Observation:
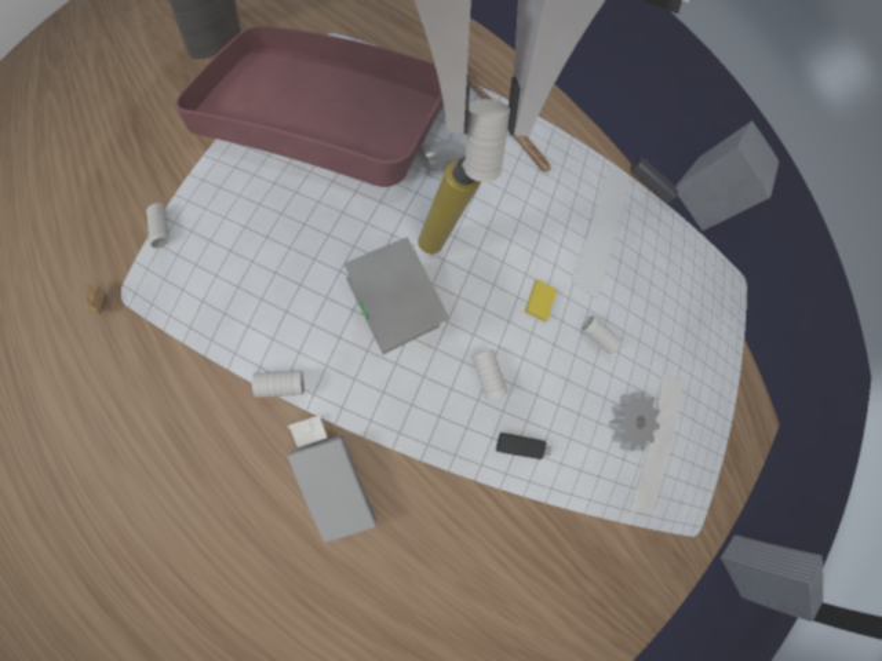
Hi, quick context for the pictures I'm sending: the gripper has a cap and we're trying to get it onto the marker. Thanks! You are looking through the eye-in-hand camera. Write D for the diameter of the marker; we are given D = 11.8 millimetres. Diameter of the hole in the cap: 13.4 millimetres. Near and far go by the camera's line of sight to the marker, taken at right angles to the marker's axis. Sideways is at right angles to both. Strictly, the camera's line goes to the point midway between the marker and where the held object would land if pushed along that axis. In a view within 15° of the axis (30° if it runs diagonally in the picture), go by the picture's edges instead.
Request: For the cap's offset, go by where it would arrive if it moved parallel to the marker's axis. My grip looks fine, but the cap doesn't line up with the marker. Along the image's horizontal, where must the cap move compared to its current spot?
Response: To the left of it.
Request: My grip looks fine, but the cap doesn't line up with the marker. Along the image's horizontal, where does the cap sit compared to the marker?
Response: To the right of it.
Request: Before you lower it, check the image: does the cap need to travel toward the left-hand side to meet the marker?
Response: Yes
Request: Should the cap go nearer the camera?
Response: No
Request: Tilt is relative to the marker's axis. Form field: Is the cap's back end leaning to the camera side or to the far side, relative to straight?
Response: The back end leans 11° to the far side.
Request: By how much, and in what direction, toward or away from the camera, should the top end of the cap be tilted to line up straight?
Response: 11° toward the camera
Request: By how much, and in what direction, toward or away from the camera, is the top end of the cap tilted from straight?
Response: 11° away from the camera
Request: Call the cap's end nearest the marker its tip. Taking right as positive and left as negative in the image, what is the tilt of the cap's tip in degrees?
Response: 19°
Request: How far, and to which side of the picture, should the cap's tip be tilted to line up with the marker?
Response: 19° to the left
